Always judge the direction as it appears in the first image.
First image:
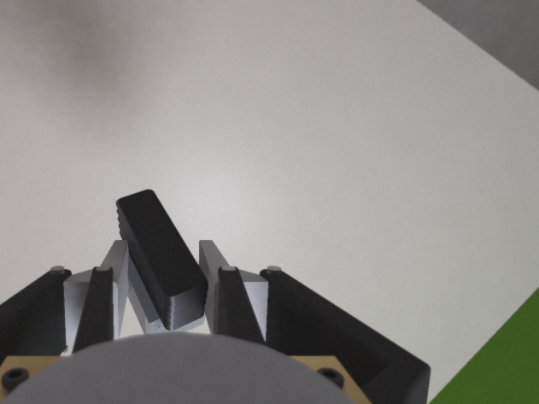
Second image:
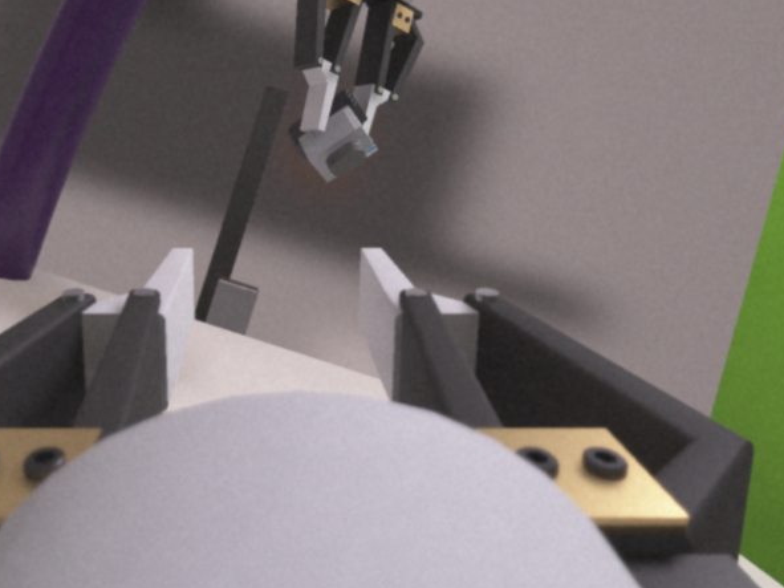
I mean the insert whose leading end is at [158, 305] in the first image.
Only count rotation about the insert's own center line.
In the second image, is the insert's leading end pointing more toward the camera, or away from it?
toward
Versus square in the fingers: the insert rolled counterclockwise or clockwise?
counterclockwise
